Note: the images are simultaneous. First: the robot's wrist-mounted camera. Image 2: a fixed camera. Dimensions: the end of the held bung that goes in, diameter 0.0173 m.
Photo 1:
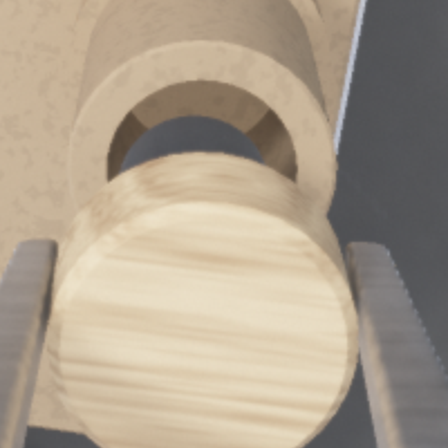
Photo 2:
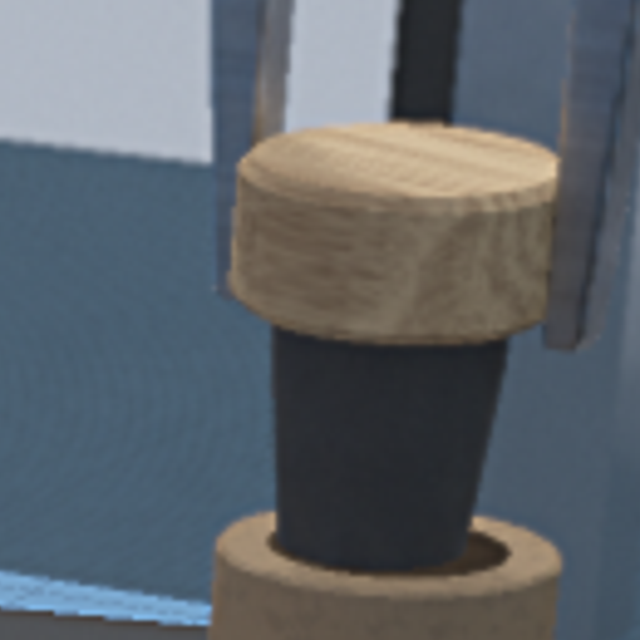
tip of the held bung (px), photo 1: (193, 184)
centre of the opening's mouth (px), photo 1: (201, 170)
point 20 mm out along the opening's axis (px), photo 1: (203, 268)
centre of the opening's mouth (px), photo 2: (388, 546)
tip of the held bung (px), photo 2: (371, 542)
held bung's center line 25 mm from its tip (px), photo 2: (402, 212)
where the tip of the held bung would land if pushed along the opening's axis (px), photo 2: (371, 548)
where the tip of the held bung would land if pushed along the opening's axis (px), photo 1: (193, 182)

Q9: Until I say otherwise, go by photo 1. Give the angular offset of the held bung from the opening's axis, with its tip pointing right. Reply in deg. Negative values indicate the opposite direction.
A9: -1

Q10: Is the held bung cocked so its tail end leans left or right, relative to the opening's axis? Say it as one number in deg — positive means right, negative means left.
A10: 1

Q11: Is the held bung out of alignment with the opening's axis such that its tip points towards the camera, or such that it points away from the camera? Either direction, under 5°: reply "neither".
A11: neither

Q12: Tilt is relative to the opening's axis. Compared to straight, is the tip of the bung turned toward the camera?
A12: Yes

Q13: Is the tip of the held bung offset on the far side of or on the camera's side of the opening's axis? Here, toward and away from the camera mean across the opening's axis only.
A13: far side

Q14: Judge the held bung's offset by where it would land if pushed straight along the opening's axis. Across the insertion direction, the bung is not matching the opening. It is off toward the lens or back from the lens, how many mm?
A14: Back from the lens, 1 mm.
